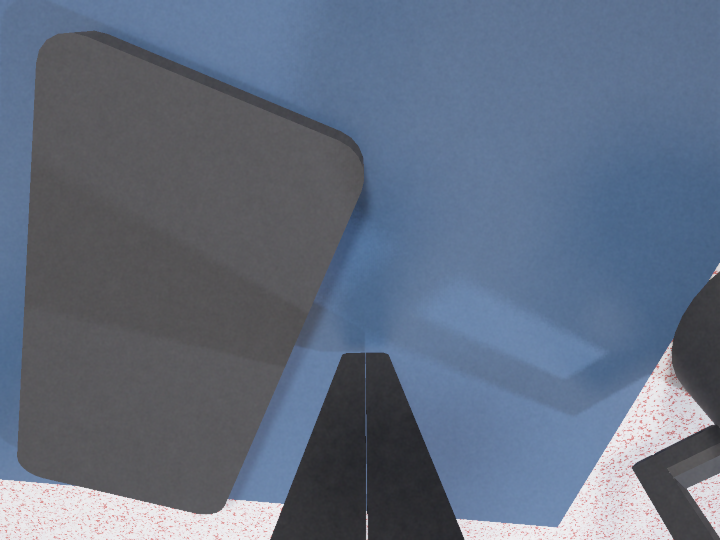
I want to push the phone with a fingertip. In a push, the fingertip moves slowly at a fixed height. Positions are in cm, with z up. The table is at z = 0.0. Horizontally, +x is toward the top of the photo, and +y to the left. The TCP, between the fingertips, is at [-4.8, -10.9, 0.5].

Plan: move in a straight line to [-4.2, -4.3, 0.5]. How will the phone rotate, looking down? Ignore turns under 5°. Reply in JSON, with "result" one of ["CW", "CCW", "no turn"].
{"result": "no turn"}

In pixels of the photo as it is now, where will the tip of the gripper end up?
[150, 343]
